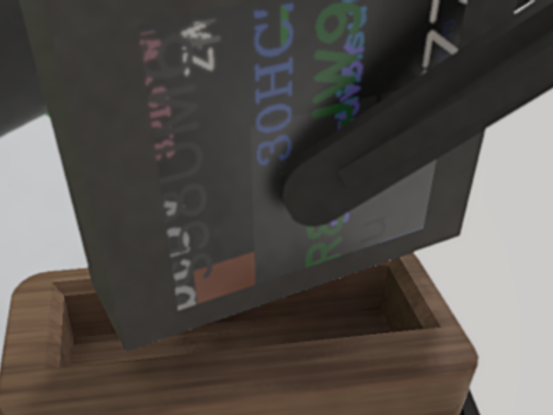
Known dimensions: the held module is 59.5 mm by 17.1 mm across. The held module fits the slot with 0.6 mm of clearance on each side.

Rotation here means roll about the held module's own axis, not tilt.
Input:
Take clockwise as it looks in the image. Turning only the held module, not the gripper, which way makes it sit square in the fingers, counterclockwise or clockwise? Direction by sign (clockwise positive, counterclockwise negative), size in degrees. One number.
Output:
15.5
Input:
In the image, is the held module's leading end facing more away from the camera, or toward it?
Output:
away
